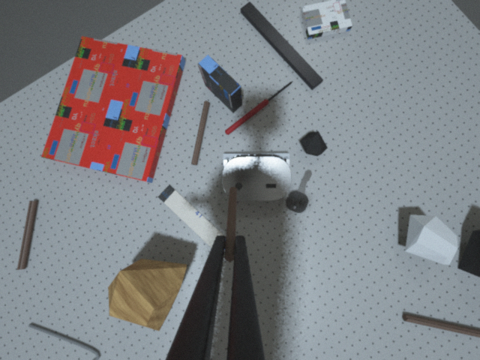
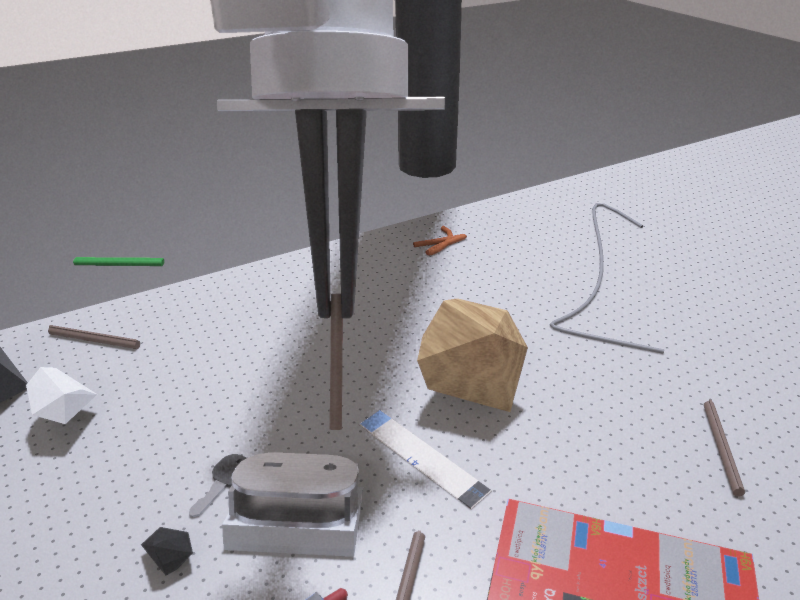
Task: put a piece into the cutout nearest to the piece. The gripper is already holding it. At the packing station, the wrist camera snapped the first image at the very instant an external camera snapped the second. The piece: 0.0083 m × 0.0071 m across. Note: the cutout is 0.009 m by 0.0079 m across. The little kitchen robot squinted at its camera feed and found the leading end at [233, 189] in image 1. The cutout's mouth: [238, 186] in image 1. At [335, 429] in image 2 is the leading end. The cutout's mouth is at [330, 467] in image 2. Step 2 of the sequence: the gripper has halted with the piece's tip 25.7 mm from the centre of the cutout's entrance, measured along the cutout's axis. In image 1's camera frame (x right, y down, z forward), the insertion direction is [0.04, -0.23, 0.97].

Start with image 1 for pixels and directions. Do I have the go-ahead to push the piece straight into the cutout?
Not yet. Swing the piece's rear end 6° left and 17° closer to the camera, pivoting on its leading end. Shift the piece 4.6 mm right and 2.3 mm farther from the camera. Then slide it straight in.
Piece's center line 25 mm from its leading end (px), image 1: [232, 206]
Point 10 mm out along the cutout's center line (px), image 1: [238, 188]
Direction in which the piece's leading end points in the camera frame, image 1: [0.00, -0.53, 0.85]
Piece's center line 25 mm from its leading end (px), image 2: [336, 385]
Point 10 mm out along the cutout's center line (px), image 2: [329, 451]
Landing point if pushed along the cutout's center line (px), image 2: [335, 470]
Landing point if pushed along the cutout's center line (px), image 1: [235, 183]
